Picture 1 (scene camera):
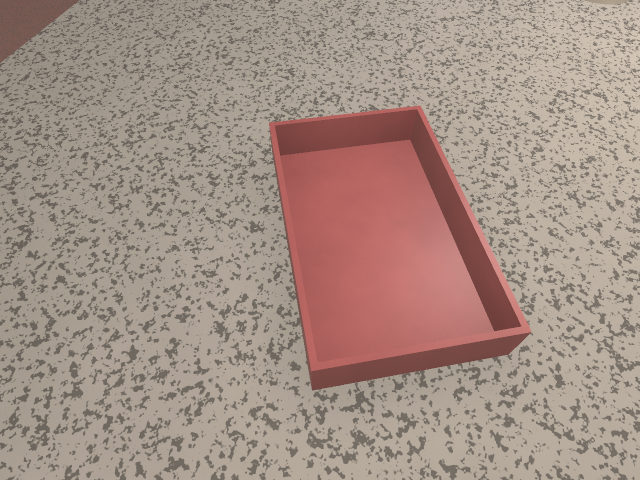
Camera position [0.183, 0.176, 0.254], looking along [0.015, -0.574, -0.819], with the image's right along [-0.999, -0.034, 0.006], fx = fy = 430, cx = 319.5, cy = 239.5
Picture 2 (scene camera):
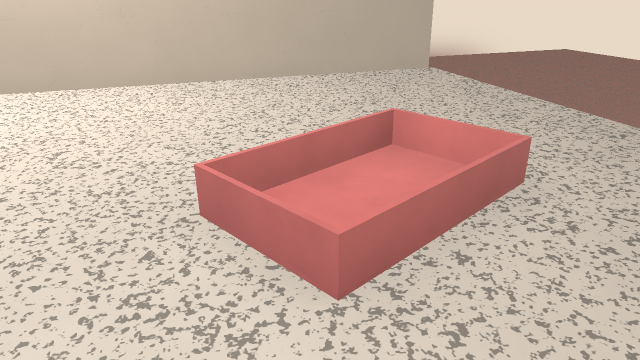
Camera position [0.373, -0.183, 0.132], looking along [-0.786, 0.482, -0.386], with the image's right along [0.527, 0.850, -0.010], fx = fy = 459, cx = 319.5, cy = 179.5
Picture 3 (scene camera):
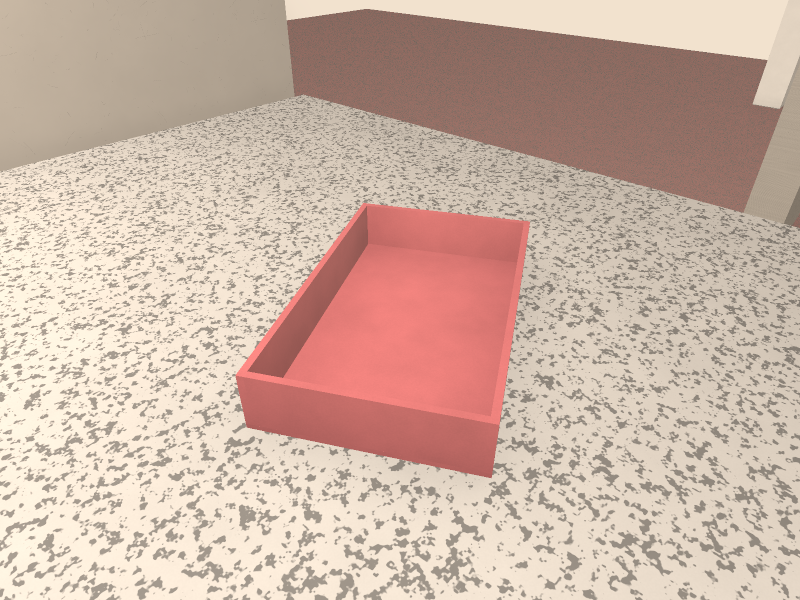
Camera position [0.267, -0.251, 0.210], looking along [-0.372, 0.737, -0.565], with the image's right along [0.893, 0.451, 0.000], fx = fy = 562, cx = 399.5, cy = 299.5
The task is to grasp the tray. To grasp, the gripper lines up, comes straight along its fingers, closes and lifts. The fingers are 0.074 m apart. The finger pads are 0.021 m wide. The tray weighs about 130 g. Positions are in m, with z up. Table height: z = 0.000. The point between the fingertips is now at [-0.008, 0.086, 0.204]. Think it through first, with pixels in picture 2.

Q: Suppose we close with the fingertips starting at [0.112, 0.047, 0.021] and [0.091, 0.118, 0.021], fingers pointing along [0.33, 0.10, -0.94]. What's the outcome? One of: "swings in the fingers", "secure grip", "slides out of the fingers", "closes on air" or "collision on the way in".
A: Open fingertips: [396, 140] and [441, 121]
Their height above the table: 0.021 m
Way in: clear.
The fingers overlap it by 0.017 m from their tips.
Width at the pads: 0.005 m
Once gripped, the pads press on it head-on.
Weight: about 130 g
Center of mass: [373, 183]
The pads can hold that.
Answer: secure grip
